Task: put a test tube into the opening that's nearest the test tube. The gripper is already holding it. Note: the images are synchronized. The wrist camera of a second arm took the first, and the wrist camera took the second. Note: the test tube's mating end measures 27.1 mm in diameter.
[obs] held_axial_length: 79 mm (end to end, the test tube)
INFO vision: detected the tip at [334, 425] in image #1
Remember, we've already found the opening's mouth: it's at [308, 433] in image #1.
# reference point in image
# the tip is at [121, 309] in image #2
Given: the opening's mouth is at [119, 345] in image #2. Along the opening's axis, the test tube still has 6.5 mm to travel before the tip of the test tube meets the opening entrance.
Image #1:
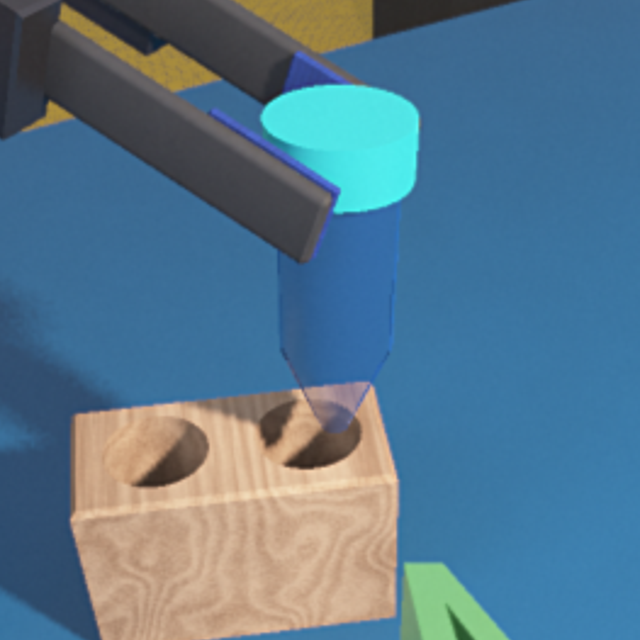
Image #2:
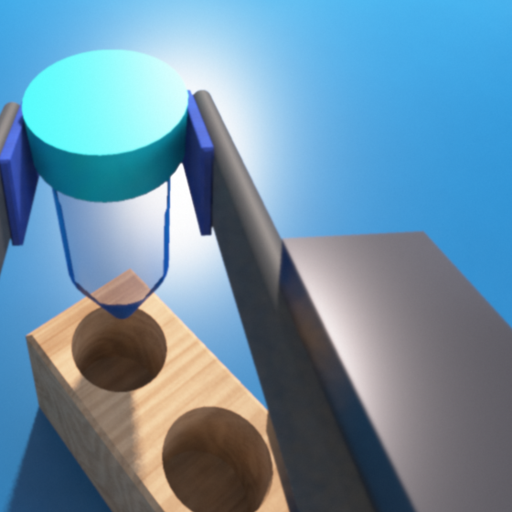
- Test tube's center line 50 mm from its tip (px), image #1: [337, 245]
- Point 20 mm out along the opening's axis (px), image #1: [304, 371]
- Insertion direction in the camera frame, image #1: [0.05, 0.66, 0.75]
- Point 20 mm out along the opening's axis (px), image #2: [120, 310]
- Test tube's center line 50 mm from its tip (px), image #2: [112, 196]
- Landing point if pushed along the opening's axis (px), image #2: [121, 320]
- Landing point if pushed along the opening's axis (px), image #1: [334, 444]
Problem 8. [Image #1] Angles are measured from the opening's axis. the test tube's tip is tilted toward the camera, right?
yes
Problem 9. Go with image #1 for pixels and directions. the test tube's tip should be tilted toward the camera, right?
no
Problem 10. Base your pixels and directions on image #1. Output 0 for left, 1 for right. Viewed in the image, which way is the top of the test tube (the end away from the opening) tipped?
1
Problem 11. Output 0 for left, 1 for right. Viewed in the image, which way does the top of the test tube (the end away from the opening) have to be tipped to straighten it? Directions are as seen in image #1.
0
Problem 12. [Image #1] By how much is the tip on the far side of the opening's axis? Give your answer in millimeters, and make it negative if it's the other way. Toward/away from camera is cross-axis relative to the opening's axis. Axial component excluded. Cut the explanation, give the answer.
-5.1
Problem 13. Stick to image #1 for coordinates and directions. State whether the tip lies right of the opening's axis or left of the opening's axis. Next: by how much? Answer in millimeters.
Right, 6.8 mm
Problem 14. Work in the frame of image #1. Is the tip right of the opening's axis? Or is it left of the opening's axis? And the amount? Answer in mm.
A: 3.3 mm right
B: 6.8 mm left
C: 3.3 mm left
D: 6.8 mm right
D
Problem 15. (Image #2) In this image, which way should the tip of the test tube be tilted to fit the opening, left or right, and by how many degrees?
Left, 4 degrees
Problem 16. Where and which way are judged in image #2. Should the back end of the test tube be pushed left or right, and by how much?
Right, 4°
